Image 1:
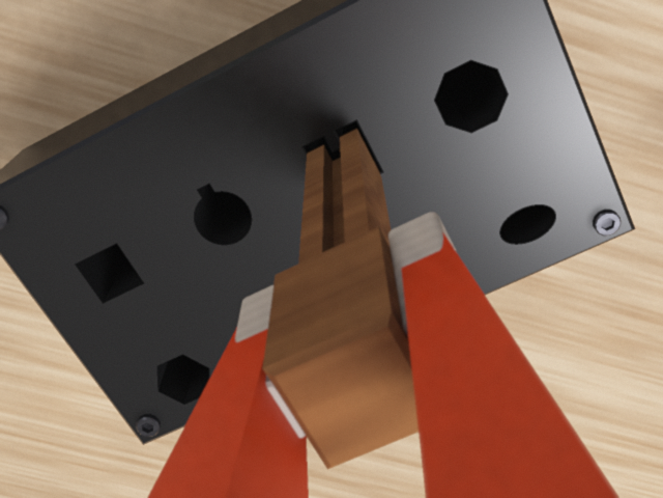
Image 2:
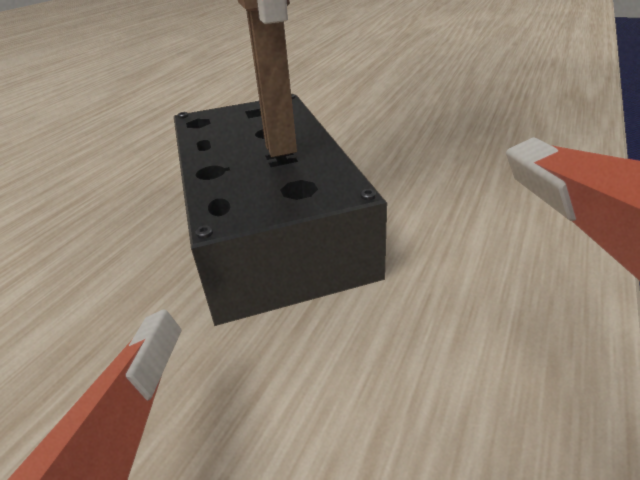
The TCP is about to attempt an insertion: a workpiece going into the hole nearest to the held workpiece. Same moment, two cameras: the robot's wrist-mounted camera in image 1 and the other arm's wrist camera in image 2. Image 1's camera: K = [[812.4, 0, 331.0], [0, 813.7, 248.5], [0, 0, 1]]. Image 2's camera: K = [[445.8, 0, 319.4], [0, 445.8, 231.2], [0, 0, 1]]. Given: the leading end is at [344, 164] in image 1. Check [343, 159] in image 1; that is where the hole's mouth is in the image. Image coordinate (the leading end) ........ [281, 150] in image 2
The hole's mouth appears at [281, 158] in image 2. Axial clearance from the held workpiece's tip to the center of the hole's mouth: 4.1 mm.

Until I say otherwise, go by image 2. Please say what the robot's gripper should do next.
It's lined up and straight, so push it straight in.
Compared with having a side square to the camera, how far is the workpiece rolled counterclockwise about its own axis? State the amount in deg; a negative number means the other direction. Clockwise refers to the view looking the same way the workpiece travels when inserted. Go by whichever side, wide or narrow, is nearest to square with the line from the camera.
+11
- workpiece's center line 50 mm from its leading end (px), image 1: [350, 268]
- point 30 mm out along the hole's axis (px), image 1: [346, 212]
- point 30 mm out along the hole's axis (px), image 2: [273, 92]
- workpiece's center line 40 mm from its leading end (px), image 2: [269, 57]
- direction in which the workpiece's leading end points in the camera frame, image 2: [0.06, 0.80, 0.59]
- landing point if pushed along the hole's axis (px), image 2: [282, 158]
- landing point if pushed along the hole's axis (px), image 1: [343, 158]
